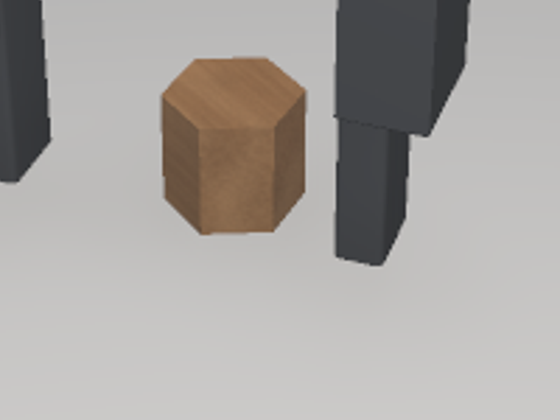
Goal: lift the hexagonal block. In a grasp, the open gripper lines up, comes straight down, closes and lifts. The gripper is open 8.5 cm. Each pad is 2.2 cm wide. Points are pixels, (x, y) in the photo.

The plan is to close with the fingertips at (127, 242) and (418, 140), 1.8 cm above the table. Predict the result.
It slips out as the fingers close.
